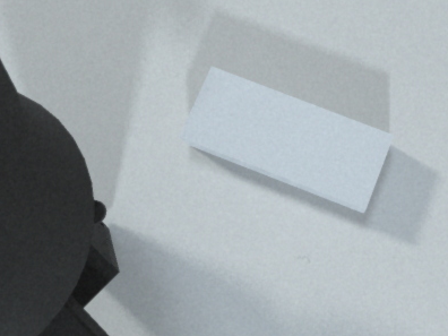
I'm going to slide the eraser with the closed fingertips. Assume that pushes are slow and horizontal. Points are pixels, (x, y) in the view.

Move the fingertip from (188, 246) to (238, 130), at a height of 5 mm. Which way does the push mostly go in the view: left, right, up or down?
up

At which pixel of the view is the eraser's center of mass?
(288, 140)

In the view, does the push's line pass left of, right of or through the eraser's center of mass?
Left of it

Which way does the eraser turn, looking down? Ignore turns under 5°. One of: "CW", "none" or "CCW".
CW
